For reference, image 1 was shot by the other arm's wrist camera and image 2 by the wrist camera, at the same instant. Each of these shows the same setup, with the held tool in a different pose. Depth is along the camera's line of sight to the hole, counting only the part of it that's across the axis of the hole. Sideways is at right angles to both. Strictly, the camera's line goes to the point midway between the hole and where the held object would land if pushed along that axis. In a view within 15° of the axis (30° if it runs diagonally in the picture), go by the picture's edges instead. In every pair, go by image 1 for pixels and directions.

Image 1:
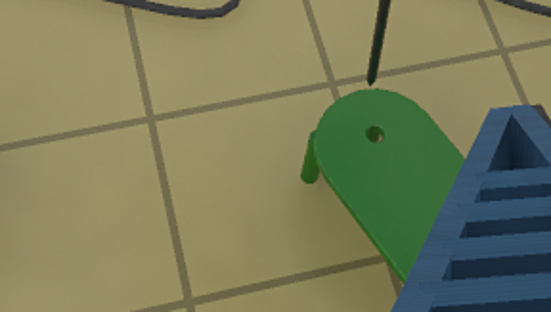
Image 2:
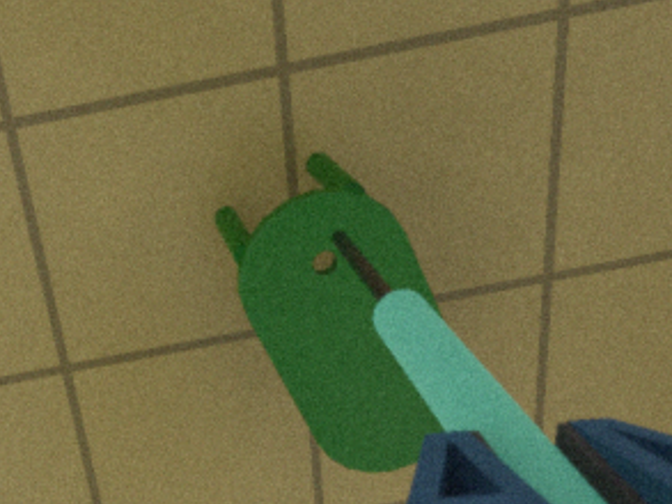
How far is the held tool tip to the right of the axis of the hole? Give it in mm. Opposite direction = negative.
-5.2
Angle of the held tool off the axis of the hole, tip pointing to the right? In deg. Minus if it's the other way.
4.2

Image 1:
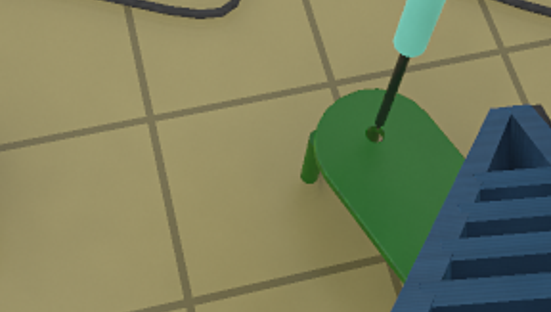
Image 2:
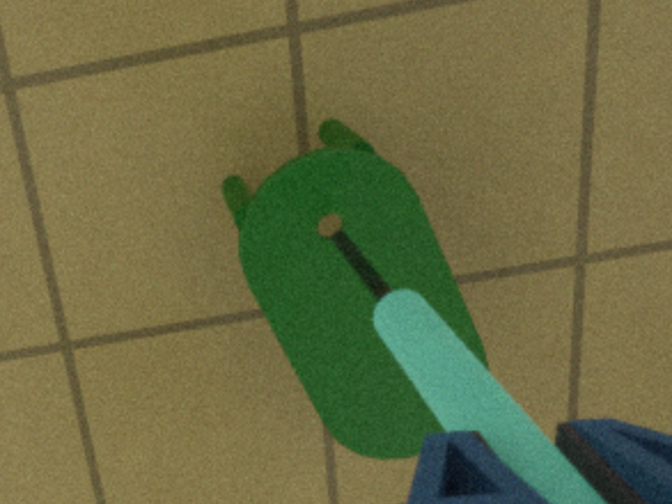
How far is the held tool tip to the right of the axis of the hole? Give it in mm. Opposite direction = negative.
0.0
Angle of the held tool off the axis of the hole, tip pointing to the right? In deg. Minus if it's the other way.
0.0

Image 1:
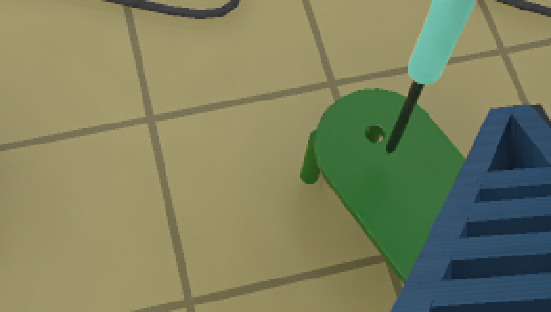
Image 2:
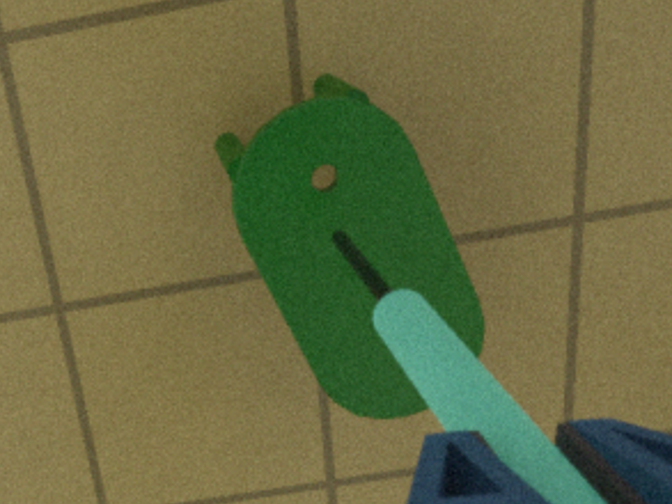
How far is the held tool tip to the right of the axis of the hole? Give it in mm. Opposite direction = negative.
4.8
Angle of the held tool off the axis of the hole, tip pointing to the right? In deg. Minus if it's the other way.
0.0
